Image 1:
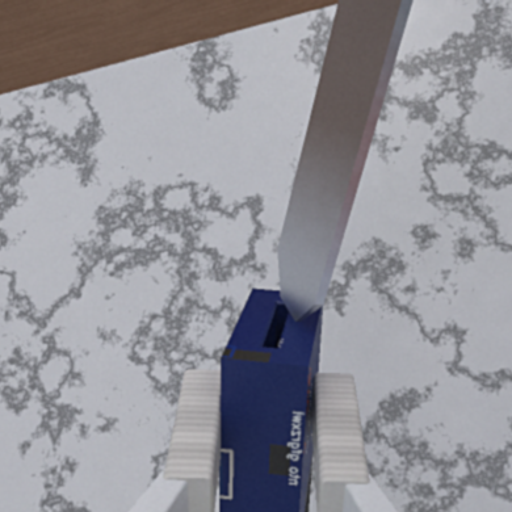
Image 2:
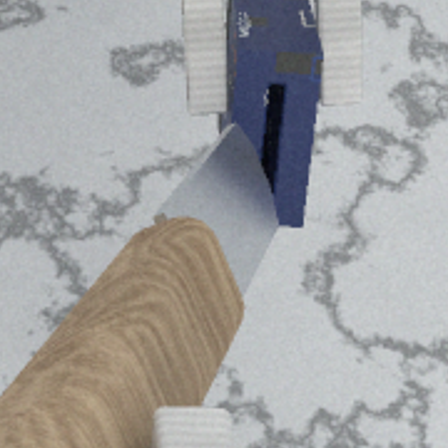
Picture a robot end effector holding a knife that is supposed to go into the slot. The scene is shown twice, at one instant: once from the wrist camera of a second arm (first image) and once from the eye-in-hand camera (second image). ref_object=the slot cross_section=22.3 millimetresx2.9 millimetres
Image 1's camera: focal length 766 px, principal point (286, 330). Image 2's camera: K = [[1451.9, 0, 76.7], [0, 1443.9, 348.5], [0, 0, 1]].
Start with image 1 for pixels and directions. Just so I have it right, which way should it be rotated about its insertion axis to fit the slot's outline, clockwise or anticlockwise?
Clockwise
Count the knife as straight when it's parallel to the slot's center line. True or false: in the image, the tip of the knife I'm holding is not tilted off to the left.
False
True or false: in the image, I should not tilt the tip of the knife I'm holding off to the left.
True
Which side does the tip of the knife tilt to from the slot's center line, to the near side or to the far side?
Far side
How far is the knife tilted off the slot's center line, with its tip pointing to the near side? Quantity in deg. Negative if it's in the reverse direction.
-8
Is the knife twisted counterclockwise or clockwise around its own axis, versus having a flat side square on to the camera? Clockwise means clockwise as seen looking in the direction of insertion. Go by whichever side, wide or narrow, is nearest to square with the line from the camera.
Counterclockwise
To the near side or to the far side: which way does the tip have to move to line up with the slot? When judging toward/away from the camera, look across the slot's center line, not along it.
Near side
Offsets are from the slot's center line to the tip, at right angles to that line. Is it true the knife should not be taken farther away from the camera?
Yes
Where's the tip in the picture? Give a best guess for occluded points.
(290, 309)
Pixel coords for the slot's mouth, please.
(277, 322)
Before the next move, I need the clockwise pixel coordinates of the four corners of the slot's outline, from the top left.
(277, 301), (291, 302), (277, 347), (261, 346)
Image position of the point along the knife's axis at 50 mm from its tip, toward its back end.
(356, 62)
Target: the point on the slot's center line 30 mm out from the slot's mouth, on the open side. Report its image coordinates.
(284, 173)
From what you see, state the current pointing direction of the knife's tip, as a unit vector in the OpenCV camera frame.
[-0.22, 0.82, 0.52]
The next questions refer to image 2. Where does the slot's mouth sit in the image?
(271, 141)
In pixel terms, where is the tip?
(259, 166)
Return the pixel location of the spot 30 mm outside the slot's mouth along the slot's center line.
(279, 200)
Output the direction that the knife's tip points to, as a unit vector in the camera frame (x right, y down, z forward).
[0.26, -0.34, 0.90]
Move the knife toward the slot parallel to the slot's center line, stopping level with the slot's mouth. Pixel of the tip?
(259, 164)
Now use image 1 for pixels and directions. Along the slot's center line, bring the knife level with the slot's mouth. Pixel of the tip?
(289, 314)
